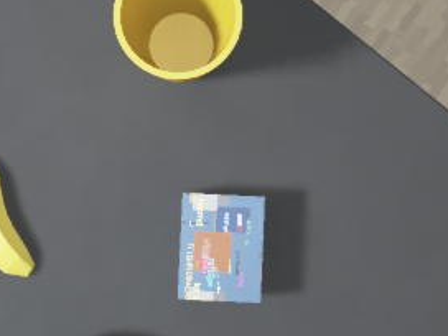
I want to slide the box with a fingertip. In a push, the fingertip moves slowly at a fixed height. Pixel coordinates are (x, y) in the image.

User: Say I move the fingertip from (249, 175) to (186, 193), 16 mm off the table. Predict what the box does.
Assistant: It slides, and turns counterclockwise by about 15° (seen from above).
